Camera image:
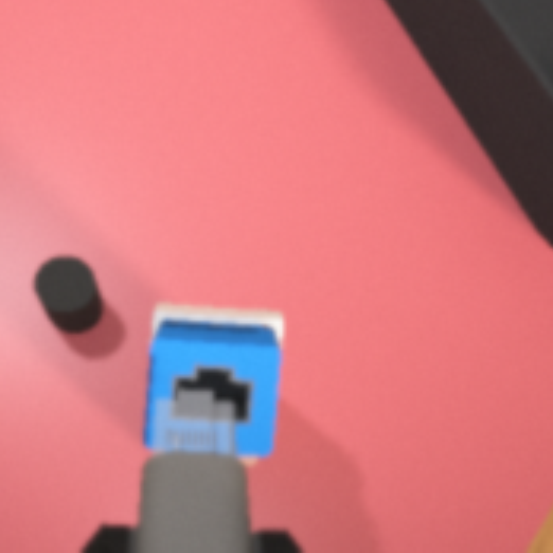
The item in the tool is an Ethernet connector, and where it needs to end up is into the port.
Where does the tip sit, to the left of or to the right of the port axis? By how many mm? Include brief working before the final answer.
Tip at (193, 414), port at (211, 399)
Gap along the axis ≈ 13.1 mm
Pushed straight in, it lands at (196, 391)
Its miss has a component of 15.8 px to the left
Scale that way ≈ 6.0 px/mm
Offset = 15.8 / 6.0 = 2.6 mm
Final answer: 2.6 mm left
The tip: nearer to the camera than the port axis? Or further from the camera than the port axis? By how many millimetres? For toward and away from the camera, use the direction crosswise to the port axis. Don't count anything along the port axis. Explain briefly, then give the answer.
Tip at (193, 414), port at (211, 399)
Gap along the axis ≈ 13.1 mm
Pushed straight in, it lands at (196, 391)
Its miss has a component of 7.1 px nearer to the camera
Scale that way ≈ 5.24 px/mm
Offset = 7.1 / 5.24 = 1.4 mm
Final answer: 1.4 mm nearer
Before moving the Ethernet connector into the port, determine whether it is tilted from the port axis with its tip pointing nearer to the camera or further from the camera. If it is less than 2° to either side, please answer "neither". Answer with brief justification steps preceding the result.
If it were straight, the Ethernet connector would be seen about 19° from end-on
It's seen about 43° from end-on
Its tail end leans 43 - 19 = 24° further from the camera, so its tip points nearer to the camera
Final answer: Nearer
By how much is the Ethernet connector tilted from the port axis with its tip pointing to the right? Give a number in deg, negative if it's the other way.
-5
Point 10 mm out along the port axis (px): (210, 417)
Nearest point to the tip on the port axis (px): (209, 423)
